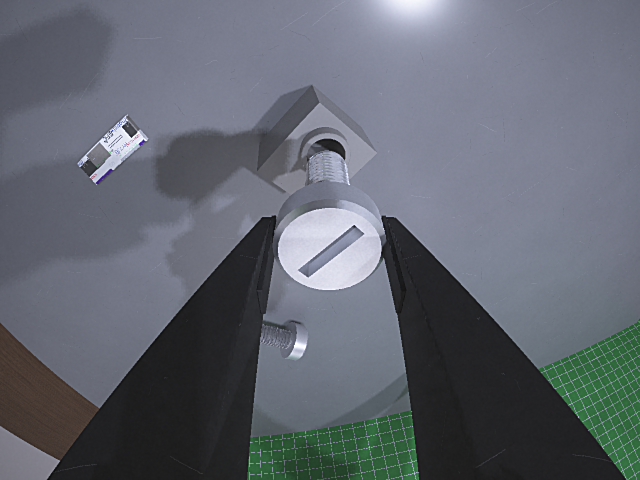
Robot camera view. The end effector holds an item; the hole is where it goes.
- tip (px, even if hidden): [326, 168]
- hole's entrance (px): [326, 156]
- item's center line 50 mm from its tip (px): [328, 224]
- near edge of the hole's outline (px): [321, 139]
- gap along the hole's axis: 20.3 mm
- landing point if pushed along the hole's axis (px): [321, 151]
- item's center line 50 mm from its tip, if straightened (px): [344, 230]

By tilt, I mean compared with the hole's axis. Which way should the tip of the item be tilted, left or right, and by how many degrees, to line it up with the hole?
Left, 5 degrees

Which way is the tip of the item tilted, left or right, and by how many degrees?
Right, 5 degrees

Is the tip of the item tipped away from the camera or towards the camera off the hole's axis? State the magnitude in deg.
away, 5°

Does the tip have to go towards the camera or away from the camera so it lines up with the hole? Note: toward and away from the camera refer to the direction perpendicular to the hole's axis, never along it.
away

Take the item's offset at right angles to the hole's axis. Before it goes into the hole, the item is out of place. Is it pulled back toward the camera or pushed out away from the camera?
Pulled back
